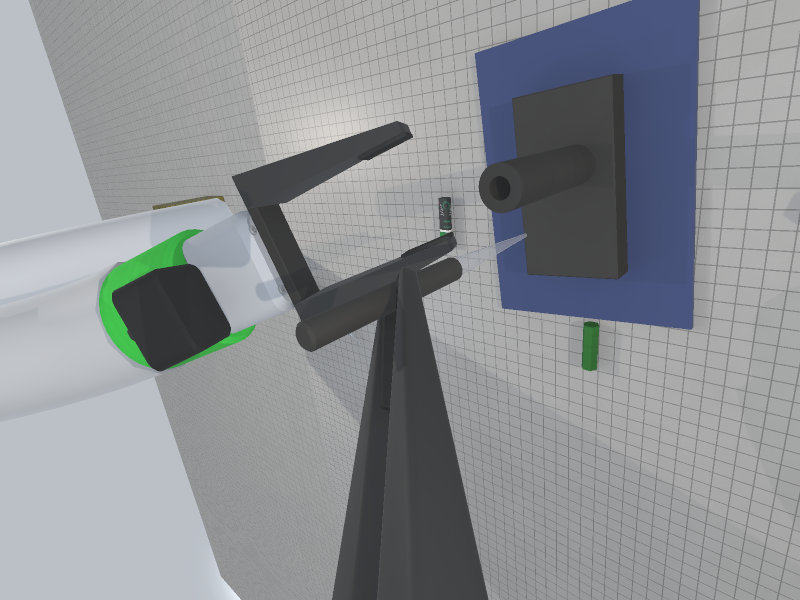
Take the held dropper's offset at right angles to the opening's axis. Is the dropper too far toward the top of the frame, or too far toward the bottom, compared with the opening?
Too far toward the bottom

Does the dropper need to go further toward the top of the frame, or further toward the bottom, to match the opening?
Further toward the top

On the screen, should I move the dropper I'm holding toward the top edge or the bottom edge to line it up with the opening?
top

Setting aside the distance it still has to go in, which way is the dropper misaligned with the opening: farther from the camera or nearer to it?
Nearer

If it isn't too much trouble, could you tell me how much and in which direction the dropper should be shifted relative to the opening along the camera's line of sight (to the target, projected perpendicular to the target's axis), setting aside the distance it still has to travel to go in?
5 mm away from the camera

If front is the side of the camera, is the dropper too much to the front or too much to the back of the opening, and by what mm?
Too much to the front, 5 mm.
